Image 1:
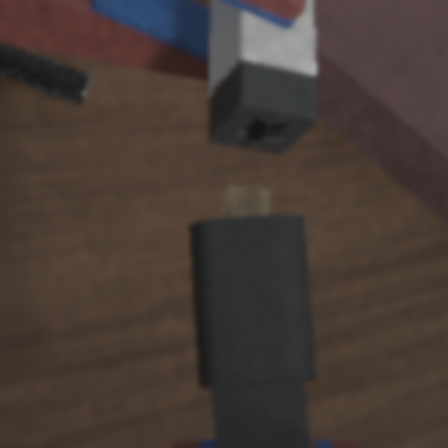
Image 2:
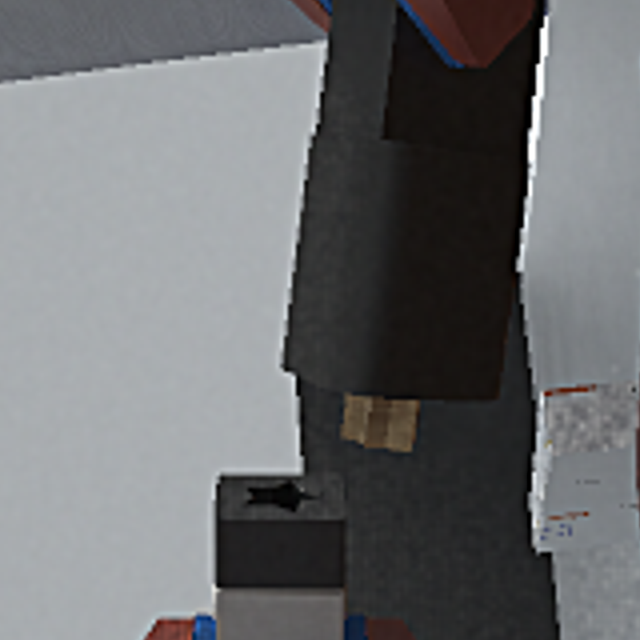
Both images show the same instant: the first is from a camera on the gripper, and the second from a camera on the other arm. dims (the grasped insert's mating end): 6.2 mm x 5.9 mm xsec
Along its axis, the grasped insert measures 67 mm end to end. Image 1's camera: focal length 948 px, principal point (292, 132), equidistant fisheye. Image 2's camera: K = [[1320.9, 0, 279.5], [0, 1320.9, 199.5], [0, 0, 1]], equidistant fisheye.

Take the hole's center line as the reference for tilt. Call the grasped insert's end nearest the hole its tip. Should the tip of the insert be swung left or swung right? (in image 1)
It should be swung right.
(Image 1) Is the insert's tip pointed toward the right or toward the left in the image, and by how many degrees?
Toward the left, 4°
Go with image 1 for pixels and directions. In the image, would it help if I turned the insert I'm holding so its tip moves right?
Yes
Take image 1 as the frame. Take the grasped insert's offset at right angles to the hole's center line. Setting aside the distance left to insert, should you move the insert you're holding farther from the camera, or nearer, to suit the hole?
Nearer
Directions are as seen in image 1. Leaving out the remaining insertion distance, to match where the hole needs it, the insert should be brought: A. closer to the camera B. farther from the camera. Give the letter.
A
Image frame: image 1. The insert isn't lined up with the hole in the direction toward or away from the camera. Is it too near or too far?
Too far
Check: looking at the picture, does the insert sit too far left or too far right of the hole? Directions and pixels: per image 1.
Too far left
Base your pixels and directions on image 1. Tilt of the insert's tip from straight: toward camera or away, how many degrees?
Toward, 10°
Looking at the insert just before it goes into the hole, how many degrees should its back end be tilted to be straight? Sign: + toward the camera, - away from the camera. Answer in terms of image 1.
+10°
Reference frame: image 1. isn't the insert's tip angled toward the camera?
yes
